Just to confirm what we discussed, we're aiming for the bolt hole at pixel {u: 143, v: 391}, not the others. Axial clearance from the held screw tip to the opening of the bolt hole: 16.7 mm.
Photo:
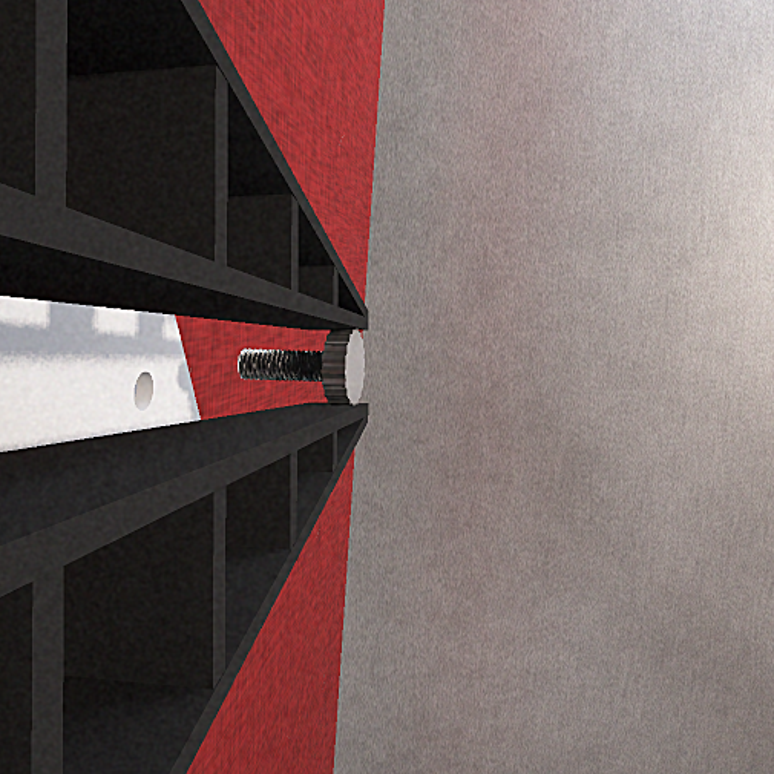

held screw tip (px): (243, 364)
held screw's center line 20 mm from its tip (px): (345, 367)
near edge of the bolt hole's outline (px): (134, 390)
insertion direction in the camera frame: [-0.99, -0.08, 0.13]
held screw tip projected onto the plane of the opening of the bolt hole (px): (160, 356)
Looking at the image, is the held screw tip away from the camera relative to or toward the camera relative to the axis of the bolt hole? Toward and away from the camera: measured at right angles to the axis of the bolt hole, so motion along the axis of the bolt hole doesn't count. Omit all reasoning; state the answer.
away
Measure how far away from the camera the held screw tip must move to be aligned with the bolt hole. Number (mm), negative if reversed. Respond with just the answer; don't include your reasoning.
-4.9
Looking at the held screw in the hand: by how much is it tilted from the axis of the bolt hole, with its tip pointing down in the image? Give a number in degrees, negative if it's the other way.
3
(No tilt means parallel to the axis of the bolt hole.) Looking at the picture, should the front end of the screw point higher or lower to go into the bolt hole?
higher
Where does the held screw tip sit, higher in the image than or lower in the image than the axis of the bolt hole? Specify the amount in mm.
higher, 6.7 mm
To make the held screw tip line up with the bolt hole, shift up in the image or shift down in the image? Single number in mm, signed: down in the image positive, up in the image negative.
6.7
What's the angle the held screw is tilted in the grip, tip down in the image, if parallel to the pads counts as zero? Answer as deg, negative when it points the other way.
-1
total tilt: 5°
